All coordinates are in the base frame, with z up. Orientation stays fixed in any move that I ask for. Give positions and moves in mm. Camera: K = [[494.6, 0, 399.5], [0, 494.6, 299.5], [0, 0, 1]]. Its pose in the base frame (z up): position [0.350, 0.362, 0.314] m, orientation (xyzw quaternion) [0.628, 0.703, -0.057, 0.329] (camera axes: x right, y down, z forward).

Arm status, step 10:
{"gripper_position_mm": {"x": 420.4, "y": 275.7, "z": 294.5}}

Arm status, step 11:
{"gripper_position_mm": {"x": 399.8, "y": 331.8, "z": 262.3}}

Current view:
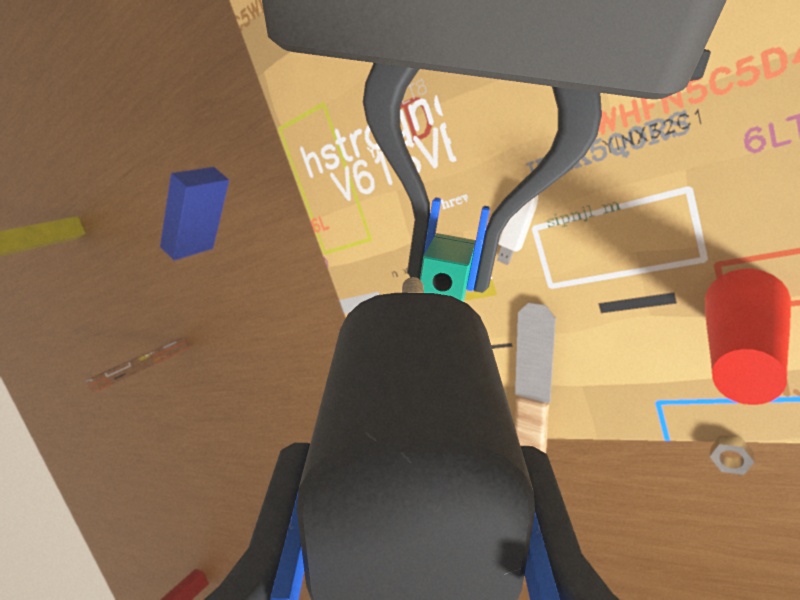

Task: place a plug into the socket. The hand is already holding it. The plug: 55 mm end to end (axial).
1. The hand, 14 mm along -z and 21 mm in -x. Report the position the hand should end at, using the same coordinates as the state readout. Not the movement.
{"x": 378.8, "y": 331.8, "z": 248.3}
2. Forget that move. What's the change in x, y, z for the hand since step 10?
{"x": -20.6, "y": 56.1, "z": -32.2}
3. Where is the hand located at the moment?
{"x": 399.8, "y": 331.8, "z": 262.3}
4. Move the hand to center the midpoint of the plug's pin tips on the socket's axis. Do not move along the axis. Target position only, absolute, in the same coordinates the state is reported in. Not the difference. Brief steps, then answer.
Now at {"x": 399.8, "y": 331.8, "z": 262.3}
Move by {"x": 8.9, "y": 1.5, "z": -0.6}
x: 399.8 + 8.9 = 408.7
y: 331.8 + 1.5 = 333.3
z: 262.3 - 0.6 = 261.7
Answer: {"x": 408.7, "y": 333.3, "z": 261.7}
